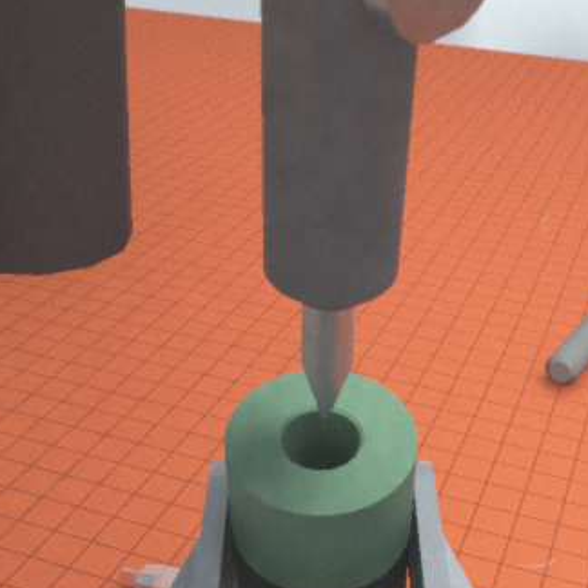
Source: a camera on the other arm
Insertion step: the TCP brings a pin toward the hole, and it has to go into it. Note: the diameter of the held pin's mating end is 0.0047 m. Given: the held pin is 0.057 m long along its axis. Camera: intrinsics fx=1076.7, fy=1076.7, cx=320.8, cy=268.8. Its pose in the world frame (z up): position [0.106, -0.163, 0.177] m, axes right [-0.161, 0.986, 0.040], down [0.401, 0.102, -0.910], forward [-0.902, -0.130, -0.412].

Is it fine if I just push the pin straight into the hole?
Yes. It's lined up and straight, so slide it straight in.

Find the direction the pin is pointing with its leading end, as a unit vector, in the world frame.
[-0.23, -0.02, -0.97]

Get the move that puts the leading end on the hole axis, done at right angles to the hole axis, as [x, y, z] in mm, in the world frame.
[-0.4, -0.5, 0.1]

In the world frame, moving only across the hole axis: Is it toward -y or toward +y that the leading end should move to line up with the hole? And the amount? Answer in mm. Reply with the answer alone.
-y, 0.5 mm

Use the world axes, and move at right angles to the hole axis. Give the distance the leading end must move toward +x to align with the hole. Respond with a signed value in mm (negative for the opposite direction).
-0.4

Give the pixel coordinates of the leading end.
(324, 416)

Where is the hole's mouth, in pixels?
(320, 437)

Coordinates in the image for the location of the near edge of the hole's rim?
(320, 468)

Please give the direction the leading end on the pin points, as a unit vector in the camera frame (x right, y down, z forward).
[-0.03, 0.79, 0.61]

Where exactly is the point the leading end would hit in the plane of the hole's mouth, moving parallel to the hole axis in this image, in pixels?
(324, 440)

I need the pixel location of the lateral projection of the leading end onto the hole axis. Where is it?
(320, 412)
